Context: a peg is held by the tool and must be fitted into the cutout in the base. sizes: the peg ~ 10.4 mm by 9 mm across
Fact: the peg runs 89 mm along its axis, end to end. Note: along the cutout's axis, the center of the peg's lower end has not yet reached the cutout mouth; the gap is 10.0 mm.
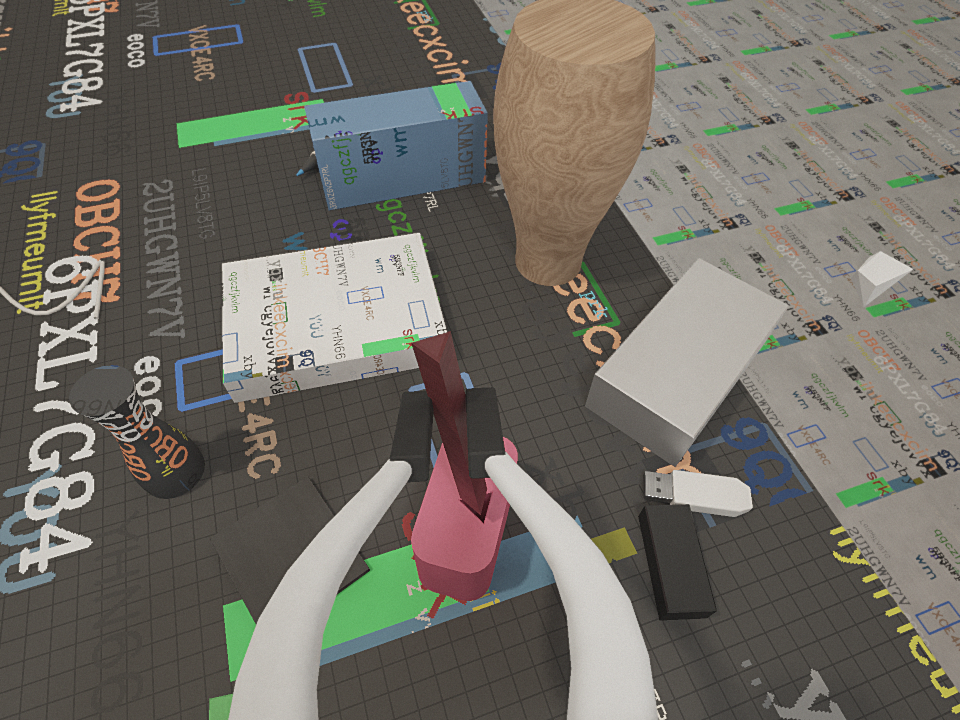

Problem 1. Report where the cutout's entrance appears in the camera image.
(478, 504)
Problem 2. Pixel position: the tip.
(476, 501)
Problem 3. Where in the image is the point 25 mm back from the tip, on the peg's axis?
(467, 468)
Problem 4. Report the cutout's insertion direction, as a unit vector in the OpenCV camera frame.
[-0.02, 0.58, 0.81]
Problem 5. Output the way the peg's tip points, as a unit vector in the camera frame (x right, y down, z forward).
[0.12, 0.62, 0.78]
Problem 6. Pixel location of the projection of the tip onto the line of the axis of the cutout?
(479, 493)
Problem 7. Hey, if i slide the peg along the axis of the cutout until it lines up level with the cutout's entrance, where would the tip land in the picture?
(475, 511)
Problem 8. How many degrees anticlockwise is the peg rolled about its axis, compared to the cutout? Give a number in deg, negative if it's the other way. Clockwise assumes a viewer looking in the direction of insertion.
1.1
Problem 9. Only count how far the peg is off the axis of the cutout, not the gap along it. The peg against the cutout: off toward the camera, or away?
toward the camera
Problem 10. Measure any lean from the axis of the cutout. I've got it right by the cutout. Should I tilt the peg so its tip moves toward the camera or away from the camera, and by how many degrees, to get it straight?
Tip away from the camera, 2.7°
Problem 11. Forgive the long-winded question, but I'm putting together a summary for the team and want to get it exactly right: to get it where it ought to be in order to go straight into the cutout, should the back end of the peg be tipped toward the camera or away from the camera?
Toward
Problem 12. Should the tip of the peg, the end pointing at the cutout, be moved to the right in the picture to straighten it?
No
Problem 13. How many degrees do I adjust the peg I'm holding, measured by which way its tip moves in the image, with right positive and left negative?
-7.8°
